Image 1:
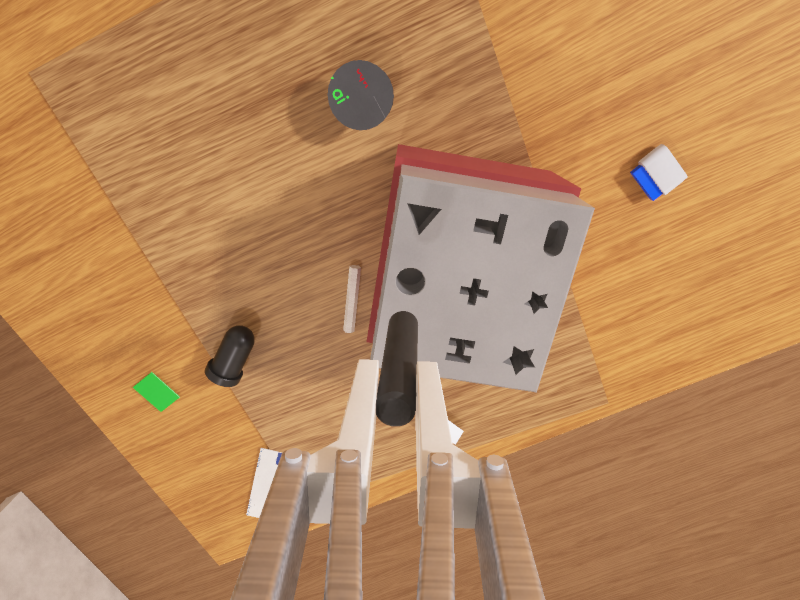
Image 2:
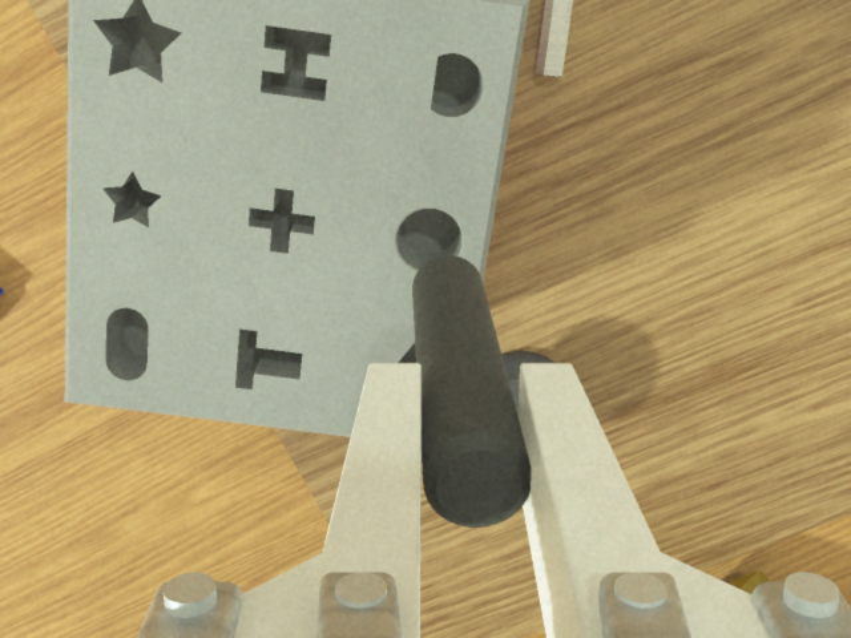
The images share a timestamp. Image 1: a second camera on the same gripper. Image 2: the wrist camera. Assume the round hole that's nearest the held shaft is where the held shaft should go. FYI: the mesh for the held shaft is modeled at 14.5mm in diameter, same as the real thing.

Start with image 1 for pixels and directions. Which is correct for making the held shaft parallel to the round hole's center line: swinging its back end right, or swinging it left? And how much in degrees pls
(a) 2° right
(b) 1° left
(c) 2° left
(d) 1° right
a
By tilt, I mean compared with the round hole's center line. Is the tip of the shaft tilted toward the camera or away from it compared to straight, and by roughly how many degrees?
Away from the camera, 2°
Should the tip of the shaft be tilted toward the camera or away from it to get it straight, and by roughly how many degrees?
Toward the camera, 2°
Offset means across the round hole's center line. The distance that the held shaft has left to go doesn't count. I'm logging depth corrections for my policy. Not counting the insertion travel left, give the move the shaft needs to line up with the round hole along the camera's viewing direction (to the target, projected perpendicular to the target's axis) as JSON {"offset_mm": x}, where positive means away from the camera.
{"offset_mm": -4}
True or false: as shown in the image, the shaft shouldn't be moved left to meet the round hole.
True
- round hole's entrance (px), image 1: (410, 281)
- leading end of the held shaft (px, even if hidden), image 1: (403, 323)
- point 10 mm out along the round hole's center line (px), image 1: (410, 287)
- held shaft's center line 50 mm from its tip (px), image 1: (398, 373)
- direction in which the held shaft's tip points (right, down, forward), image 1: [0.04, -0.36, 0.93]
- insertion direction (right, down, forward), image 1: [0.01, -0.38, 0.92]
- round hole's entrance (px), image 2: (429, 240)
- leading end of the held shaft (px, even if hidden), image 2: (447, 286)
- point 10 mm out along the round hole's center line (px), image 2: (429, 251)
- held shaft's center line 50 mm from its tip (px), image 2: (464, 393)
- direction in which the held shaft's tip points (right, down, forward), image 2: [-0.03, -0.37, 0.93]
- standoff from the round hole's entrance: 49 mm
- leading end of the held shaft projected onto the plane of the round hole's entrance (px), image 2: (443, 226)
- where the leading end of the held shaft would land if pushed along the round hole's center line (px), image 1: (404, 287)
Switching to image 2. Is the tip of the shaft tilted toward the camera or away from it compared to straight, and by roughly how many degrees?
Toward the camera, 2°
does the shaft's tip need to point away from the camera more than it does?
yes
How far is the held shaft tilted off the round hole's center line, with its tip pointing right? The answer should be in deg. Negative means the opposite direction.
-2
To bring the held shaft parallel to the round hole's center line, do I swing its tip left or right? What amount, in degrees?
right, 2°
